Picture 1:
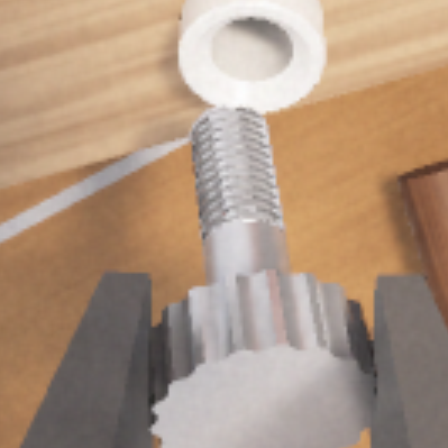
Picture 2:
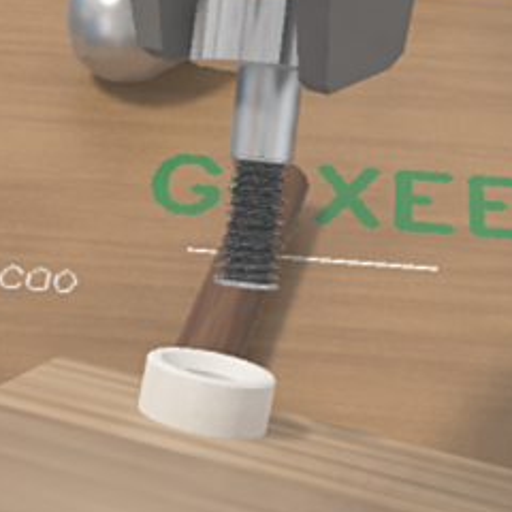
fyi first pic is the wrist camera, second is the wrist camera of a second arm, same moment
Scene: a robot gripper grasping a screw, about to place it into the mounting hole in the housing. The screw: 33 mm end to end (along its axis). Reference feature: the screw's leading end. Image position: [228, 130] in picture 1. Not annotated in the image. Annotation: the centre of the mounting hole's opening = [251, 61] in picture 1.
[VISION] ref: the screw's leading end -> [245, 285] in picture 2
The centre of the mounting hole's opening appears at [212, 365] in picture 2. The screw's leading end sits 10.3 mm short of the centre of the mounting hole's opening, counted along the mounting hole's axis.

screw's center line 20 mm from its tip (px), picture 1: [250, 290]
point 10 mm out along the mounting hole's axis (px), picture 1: [250, 126]
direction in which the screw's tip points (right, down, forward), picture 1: [-0.11, -0.68, 0.73]

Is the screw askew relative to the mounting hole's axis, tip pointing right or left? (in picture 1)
left

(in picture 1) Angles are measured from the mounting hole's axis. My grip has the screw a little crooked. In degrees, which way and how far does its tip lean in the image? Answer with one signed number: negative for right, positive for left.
7°
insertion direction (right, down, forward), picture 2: [-0.19, 0.97, 0.16]
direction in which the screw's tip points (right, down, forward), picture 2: [-0.12, 0.99, 0.05]
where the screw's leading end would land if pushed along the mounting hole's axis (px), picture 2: [228, 370]
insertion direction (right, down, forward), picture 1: [0.01, -0.65, 0.76]

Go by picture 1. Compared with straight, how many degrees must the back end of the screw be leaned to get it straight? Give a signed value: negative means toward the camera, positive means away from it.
-2°
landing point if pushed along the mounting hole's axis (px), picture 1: [231, 63]
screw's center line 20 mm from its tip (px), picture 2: [265, 116]

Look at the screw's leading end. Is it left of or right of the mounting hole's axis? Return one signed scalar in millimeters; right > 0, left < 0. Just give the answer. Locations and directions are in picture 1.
-2.1

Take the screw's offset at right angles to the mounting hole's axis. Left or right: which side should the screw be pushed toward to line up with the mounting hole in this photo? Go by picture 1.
right
